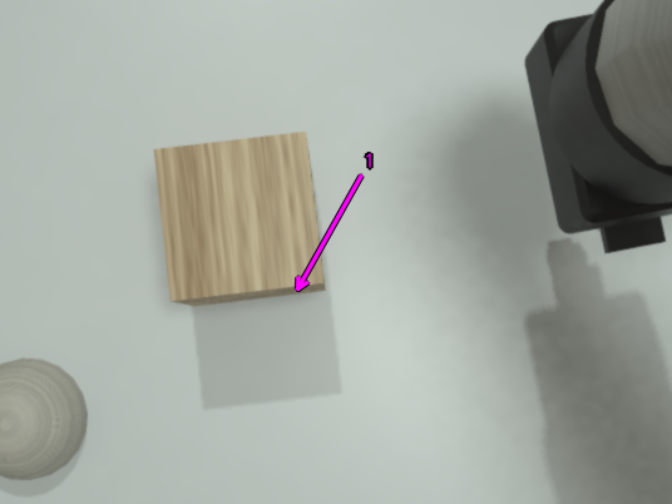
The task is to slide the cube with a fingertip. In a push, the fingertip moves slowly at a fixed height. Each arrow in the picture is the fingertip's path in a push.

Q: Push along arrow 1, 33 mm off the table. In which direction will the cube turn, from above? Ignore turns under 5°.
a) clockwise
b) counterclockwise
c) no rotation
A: a
